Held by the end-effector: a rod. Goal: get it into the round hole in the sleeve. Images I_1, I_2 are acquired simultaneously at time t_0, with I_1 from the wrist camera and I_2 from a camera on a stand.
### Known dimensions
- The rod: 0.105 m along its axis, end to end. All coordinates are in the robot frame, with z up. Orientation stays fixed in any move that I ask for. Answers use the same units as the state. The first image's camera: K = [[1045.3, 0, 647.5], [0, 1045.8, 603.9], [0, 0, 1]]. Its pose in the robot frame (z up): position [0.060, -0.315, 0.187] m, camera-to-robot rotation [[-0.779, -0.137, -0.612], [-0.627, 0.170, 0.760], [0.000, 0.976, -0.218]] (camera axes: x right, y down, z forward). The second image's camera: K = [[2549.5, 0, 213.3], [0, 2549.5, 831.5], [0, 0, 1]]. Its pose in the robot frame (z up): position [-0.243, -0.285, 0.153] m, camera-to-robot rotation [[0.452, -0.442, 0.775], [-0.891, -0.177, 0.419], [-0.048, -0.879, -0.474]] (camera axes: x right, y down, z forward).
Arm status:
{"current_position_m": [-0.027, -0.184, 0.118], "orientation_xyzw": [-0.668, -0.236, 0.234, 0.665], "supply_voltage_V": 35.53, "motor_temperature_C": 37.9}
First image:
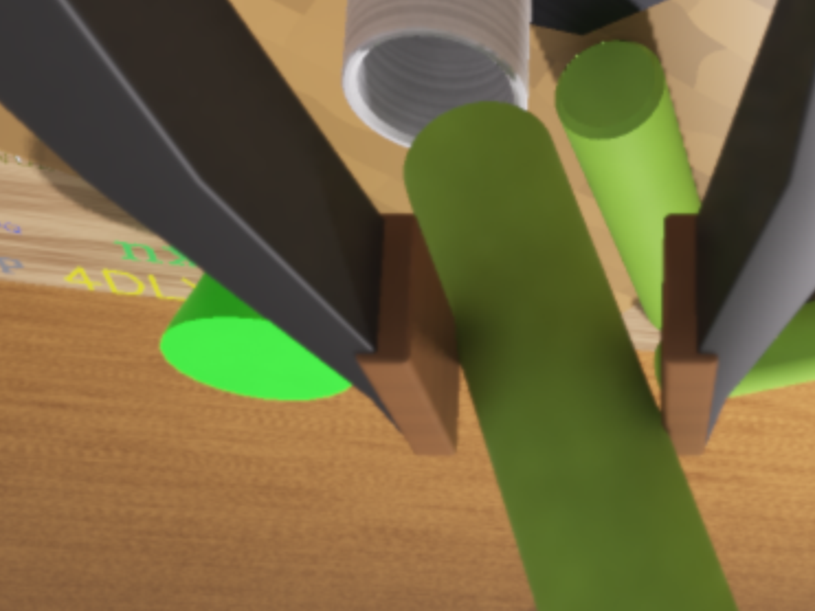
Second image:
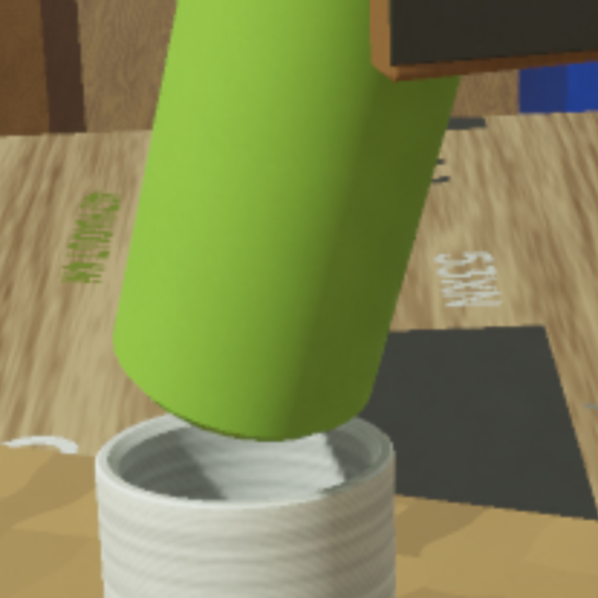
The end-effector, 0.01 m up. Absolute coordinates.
[-0.027, -0.184, 0.128]
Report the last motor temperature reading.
37.9 C
